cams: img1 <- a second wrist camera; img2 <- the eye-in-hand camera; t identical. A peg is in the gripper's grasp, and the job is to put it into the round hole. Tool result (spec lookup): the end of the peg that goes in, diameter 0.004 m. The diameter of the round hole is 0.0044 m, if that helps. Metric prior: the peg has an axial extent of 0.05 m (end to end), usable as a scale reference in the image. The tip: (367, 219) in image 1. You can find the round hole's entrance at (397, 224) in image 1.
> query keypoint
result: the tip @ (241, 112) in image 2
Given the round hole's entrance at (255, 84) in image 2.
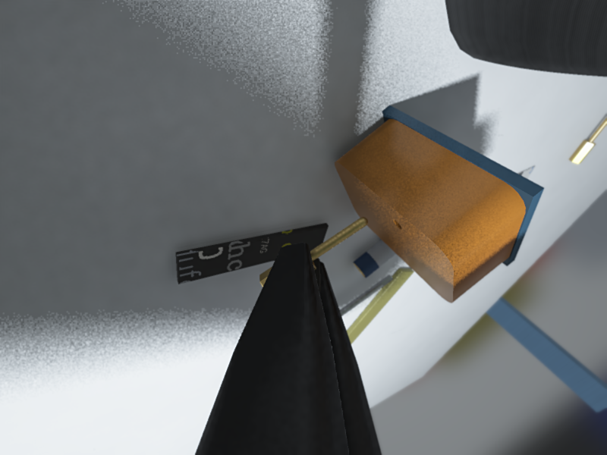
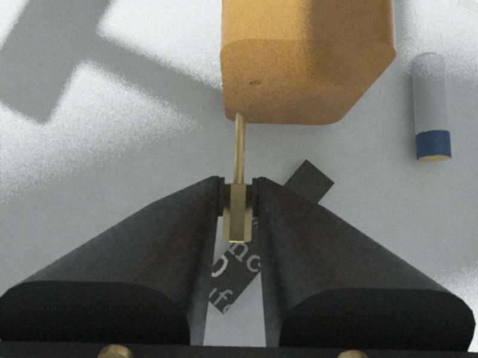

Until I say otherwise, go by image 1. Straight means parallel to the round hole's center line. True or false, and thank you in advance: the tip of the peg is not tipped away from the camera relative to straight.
True
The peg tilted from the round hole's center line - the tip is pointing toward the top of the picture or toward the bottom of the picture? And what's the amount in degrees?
5° down
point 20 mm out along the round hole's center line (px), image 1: (358, 255)
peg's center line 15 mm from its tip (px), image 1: (336, 239)
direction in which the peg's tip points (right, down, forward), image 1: [0.83, -0.56, -0.04]
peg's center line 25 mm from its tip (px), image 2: (238, 175)
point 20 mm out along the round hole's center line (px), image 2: (254, 135)
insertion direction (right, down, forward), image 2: [0.03, -0.99, 0.16]
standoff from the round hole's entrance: 8.1 mm
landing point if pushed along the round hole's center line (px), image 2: (241, 92)
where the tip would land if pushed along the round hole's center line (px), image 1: (382, 206)
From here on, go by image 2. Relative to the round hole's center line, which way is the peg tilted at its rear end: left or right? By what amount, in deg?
0°
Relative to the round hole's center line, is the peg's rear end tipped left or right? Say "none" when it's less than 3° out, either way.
none
